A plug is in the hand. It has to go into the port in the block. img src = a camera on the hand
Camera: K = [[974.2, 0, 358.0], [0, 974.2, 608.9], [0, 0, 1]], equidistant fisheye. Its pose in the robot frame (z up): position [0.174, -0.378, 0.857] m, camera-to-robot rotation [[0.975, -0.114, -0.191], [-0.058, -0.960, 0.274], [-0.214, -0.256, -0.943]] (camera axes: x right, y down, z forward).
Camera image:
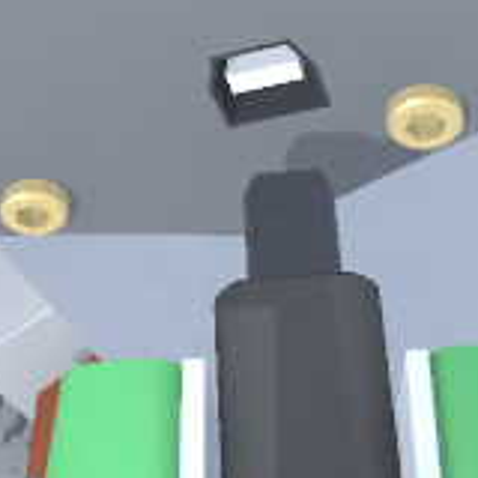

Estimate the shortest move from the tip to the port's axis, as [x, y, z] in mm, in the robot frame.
[0.2, 0.0, 7.8]

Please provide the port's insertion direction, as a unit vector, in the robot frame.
[0.00, 1.00, 0.00]

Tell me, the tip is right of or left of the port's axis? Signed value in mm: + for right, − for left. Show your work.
Tip at (288, 194), port at (264, 83)
Gap along the axis ≈ 6.8 mm
Pushed straight in, it lands at (287, 140)
Its miss has a component of 21.3 px right
Scale that way ≈ 11.15 px/mm
Offset = 21.3 / 11.15 = 1.9 mm
Answer: 1.9

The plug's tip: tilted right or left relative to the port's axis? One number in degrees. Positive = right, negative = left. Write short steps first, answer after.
Tip at (288, 194)
20 mm back along its center line: (303, 391)
If it were straight, that would be at (294, 385)
The difference has a component of 9.2 px right
At about 12.53 px/mm, that's 9.2 / 12.53 = 0.7 mm
Its back end leans asin(0.7 / 20) = 2° that way, so its tip points left
Answer: -2

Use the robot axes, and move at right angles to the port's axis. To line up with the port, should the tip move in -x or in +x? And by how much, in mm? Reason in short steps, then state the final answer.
Move right ≈ -1.9 mm, along [0.96, 0.00, -0.27]
Move away from the camera ≈ -7.6 mm, along [-0.27, 0.00, -0.96]
x: -1.9 × 0.96 + -7.6 × -0.27 = 0.2 mm
Answer: 0.2 mm +x

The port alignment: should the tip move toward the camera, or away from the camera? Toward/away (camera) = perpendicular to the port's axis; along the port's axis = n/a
Toward

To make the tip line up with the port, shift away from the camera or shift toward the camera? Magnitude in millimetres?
7.6 mm toward

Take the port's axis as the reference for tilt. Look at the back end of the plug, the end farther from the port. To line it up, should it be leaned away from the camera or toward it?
Toward it

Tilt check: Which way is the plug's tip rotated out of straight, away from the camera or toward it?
The tip is rotated 3° toward the camera.

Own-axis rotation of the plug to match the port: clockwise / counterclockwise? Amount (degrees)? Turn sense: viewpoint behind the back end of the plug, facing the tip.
14° counterclockwise

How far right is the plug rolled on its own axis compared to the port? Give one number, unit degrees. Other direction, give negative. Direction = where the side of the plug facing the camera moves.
14

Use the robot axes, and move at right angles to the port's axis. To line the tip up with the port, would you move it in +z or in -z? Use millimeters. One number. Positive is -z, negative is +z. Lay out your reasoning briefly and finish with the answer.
Move right ≈ -1.9 mm, along [0.96, 0.00, -0.27]
Move away from the camera ≈ -7.6 mm, along [-0.27, 0.00, -0.96]
z: -1.9 × -0.27 + -7.6 × -0.96 = 7.8 mm
Answer: -7.8
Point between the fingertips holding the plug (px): (308, 426)
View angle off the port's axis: 43°
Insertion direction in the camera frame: [-0.06, -0.96, 0.27]
